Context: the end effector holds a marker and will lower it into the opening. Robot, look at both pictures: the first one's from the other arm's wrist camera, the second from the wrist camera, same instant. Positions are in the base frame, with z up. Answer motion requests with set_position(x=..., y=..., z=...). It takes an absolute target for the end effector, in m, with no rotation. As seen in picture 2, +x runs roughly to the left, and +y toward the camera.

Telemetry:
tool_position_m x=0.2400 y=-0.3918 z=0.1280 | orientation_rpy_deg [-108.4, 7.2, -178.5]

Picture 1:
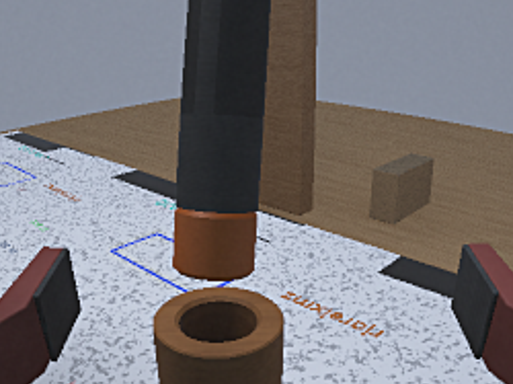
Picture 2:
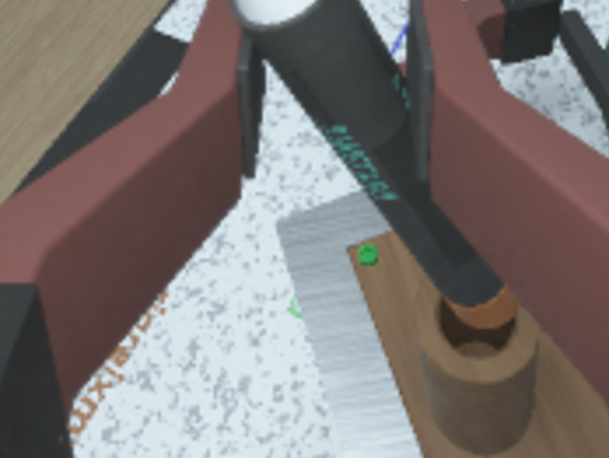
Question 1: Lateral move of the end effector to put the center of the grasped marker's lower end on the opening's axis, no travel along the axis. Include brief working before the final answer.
Now at x=0.2400 y=-0.3918 z=0.1280
Move by x=0.0024 y=0.0002 z=0.0000
x: 0.2400 + 0.0024 = 0.2424
y: -0.3918 + 0.0002 = -0.3916
z: 0.1280 + 0.0000 = 0.1280
Answer: set_position(x=0.2424, y=-0.3916, z=0.1280)
